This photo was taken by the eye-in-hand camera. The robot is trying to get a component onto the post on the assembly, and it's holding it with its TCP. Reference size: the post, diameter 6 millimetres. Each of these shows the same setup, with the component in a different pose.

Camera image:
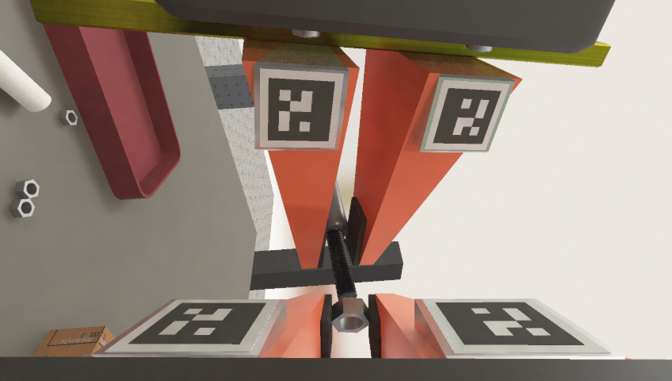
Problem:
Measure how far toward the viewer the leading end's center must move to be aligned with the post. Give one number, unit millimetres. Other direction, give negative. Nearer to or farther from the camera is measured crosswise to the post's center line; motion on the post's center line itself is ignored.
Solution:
0.1

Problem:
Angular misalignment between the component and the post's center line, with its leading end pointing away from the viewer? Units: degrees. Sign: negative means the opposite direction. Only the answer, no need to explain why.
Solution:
8

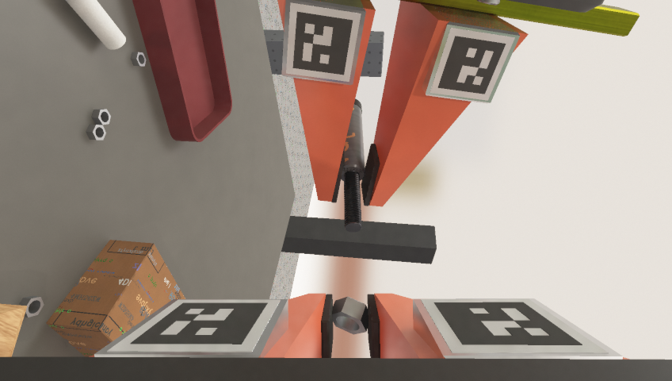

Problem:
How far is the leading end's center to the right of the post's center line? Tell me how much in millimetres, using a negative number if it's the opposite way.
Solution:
-0.5

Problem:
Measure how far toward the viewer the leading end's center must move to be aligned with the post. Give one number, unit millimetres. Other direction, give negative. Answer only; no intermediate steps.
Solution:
1.1

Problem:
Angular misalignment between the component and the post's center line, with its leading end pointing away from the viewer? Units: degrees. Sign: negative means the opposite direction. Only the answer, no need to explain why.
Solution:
9

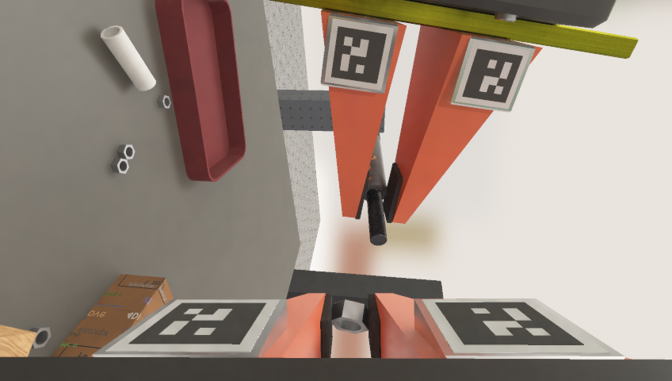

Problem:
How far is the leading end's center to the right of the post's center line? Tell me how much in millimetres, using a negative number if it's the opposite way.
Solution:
-9.4

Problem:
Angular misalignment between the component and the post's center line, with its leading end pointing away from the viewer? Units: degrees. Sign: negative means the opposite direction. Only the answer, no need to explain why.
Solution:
-6

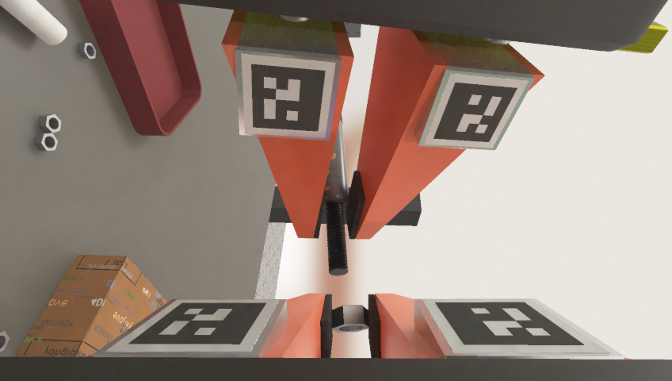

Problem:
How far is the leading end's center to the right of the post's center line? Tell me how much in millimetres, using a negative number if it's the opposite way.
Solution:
2.4

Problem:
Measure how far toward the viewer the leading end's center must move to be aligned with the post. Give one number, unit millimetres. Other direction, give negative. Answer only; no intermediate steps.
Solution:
1.8

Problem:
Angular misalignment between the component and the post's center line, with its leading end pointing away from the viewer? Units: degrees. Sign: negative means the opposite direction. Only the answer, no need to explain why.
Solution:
0

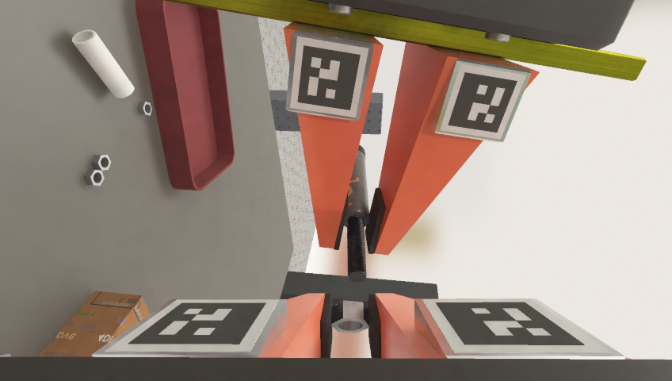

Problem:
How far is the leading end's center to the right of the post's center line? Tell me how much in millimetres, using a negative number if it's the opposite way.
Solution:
-2.3

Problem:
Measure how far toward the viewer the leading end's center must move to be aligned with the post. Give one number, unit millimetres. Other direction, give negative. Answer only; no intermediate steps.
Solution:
1.0

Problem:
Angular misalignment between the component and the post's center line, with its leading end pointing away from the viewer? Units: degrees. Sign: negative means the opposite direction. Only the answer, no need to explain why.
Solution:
-6

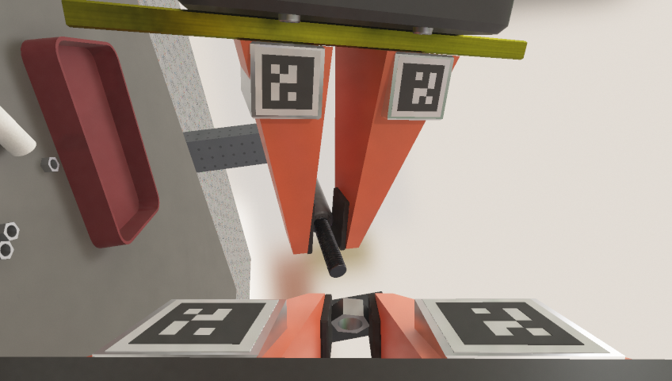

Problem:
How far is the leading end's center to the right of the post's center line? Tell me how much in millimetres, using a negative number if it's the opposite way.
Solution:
-0.2

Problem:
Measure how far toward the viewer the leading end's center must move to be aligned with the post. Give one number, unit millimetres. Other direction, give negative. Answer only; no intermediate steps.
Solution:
-0.1

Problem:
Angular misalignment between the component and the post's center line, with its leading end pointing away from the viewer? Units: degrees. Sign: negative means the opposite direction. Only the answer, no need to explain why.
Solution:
-1

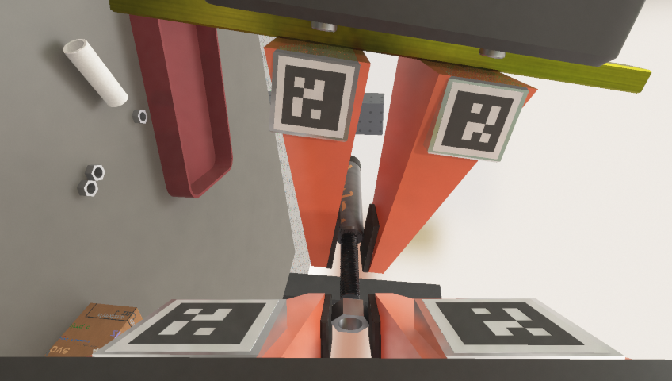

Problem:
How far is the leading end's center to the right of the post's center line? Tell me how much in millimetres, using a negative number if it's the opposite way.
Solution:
0.0

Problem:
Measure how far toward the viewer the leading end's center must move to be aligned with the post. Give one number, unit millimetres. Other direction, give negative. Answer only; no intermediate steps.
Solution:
0.0

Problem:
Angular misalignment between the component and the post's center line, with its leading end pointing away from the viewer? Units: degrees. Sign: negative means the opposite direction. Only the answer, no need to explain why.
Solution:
0

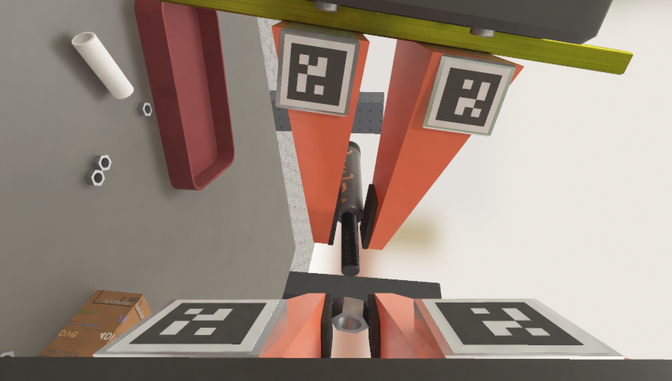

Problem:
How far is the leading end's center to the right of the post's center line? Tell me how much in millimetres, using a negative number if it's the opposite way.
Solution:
0.0

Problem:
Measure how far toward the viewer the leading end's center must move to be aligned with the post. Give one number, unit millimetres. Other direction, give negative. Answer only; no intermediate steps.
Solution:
1.2

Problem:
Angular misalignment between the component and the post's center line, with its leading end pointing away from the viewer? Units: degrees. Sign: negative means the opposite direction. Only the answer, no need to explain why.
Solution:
1
